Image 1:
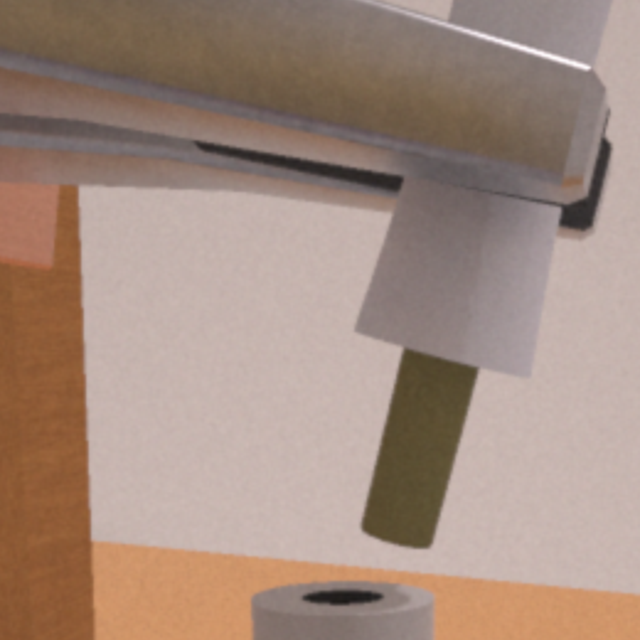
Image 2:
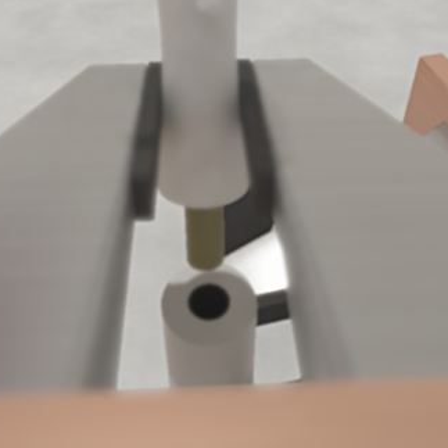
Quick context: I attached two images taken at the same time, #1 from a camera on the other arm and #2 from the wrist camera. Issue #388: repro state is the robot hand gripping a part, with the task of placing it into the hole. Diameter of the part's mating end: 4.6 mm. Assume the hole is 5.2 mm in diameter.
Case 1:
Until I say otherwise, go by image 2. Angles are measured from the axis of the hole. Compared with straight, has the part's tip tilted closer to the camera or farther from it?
Closer to the camera.
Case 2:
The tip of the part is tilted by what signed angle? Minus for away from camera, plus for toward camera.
+14.8°
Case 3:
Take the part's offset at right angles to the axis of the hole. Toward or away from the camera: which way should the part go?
Toward the camera
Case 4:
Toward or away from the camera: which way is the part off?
Away from the camera
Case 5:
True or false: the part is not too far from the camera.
False
